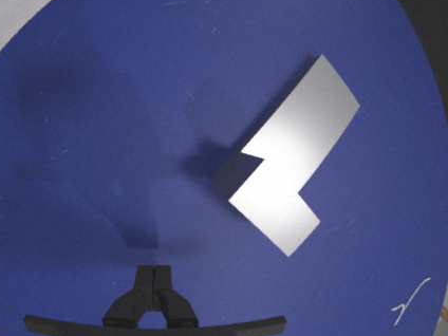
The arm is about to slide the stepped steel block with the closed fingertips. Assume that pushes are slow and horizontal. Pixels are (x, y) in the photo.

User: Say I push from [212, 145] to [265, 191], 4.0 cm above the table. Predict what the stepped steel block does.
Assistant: It slides, and turns counterclockwise by about 20° (seen from above).
